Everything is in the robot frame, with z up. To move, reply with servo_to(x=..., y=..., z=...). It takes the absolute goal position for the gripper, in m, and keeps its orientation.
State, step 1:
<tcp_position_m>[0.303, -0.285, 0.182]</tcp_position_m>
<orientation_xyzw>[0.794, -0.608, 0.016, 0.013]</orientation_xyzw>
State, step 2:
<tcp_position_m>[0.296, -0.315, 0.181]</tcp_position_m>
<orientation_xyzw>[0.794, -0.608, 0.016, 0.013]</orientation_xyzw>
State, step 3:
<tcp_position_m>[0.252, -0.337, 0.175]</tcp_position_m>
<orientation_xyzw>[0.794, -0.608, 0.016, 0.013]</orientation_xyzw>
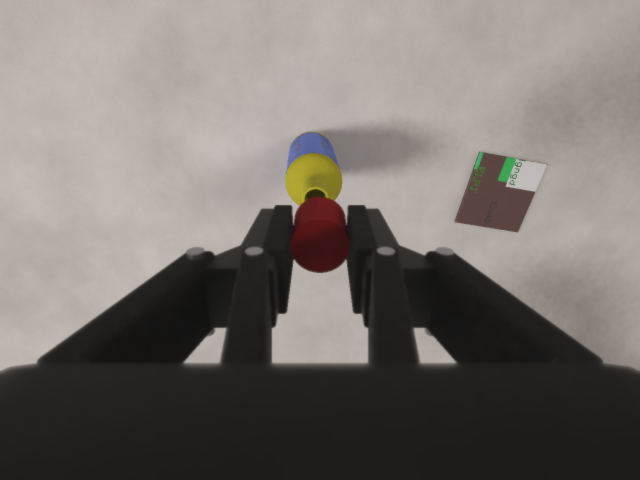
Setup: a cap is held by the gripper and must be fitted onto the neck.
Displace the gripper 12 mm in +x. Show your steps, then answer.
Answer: Now at [0.252, -0.337, 0.175]
Move by [0.012, 0.000, 0.000]
x: 0.252 + 0.012 = 0.264
y: -0.337 + 0.000 = -0.337
z: 0.175 + 0.000 = 0.175
Answer: servo_to(x=0.264, y=-0.337, z=0.175)
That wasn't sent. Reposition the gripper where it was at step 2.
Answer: servo_to(x=0.296, y=-0.315, z=0.181)
